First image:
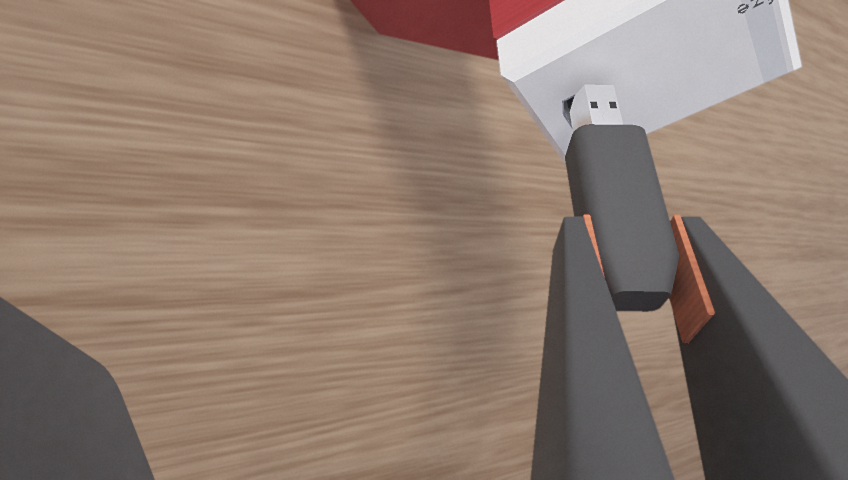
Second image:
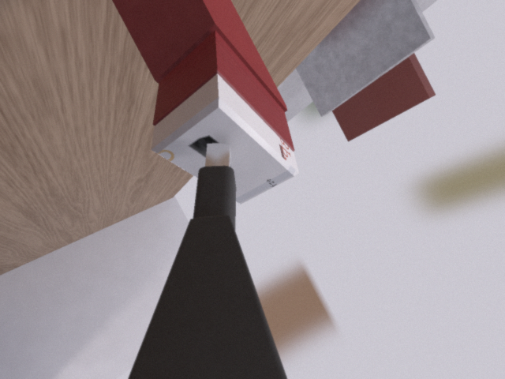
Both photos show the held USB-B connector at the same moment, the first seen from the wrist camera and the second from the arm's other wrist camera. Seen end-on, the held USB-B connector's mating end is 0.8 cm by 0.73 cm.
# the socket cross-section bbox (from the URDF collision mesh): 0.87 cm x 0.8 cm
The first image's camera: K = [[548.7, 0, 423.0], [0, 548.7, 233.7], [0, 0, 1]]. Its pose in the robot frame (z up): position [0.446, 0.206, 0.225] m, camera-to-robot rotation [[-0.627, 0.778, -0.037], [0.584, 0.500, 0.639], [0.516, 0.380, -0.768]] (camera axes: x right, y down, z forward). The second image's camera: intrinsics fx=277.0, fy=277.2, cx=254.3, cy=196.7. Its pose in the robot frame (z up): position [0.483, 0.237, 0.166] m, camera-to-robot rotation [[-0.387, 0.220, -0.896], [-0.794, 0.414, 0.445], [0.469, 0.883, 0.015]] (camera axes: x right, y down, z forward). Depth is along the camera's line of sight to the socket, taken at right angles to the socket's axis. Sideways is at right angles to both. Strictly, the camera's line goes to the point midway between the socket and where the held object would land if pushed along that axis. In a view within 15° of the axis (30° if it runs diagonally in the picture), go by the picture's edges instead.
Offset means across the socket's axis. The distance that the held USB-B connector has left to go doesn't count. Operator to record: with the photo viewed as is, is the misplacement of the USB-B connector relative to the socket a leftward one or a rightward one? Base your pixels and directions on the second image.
Rightward

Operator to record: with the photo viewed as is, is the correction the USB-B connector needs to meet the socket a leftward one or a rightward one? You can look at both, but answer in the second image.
Leftward

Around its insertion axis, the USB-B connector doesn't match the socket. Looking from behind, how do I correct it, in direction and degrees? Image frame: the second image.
Counter-clockwise by 36°

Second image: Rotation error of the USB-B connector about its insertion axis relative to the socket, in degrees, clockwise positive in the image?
+36
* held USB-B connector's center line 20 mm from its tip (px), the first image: (610, 177)
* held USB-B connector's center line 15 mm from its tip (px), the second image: (217, 186)
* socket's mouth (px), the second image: (206, 146)
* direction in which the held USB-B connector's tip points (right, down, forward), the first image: [0.02, -0.84, 0.54]
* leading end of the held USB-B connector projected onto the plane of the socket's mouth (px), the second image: (219, 145)
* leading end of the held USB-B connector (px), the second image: (219, 151)
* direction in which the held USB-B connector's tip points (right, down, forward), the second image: [-0.03, -0.82, 0.57]
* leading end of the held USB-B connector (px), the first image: (593, 98)
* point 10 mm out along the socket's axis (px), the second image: (207, 168)

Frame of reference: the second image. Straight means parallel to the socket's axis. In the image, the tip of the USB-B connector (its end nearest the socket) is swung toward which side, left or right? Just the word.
right

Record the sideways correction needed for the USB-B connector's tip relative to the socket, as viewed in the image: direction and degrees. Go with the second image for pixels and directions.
Left, 5°
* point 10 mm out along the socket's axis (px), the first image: (594, 140)
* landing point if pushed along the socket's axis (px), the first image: (591, 89)
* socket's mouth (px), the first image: (585, 107)

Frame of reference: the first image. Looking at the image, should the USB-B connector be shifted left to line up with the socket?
Yes
